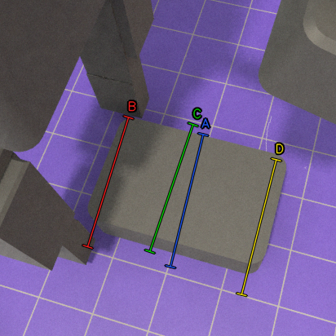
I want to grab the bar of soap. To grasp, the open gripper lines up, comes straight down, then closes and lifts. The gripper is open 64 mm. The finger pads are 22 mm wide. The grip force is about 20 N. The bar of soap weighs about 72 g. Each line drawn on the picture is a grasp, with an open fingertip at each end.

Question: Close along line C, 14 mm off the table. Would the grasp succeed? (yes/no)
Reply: yes
